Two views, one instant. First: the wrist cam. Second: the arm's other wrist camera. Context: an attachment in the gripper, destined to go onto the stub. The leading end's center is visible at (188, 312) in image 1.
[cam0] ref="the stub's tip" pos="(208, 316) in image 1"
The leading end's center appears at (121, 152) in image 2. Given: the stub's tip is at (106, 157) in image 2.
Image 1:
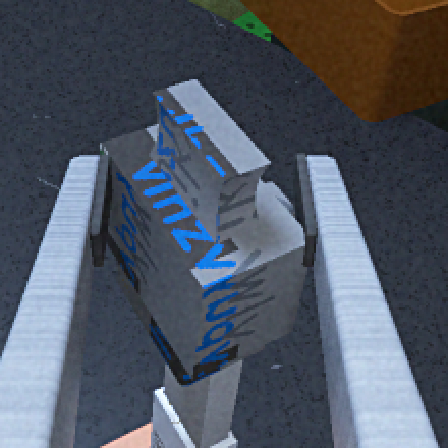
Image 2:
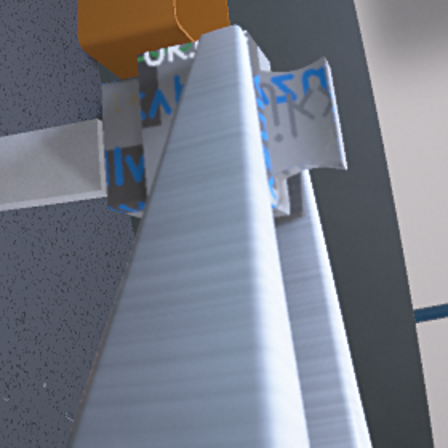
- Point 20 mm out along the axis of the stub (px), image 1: (216, 257)
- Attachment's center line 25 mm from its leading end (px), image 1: (197, 231)
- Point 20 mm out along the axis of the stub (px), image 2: (180, 144)
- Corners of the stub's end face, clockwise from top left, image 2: (97, 118), (111, 126), (116, 195), (101, 190)
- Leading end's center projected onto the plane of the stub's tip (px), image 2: (95, 157)
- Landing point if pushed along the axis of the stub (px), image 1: (186, 332)
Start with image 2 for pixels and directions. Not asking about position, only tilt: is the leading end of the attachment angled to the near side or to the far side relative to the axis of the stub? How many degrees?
0°
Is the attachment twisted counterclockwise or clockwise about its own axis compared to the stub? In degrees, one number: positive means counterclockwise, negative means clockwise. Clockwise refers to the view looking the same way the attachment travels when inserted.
0
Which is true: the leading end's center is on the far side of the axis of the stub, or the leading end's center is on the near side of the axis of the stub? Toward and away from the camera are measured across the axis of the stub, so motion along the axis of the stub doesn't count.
Near side
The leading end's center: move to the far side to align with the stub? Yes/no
Yes
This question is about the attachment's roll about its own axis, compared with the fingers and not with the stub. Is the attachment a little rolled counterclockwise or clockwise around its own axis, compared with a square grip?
Counterclockwise
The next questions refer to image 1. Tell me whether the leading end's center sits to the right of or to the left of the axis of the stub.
Left
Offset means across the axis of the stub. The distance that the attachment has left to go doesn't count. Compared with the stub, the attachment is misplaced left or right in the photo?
Left
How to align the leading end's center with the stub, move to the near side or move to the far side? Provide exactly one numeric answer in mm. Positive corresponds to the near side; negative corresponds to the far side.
-4.7
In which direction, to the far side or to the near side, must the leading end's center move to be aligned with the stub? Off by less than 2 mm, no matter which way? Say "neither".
Far side
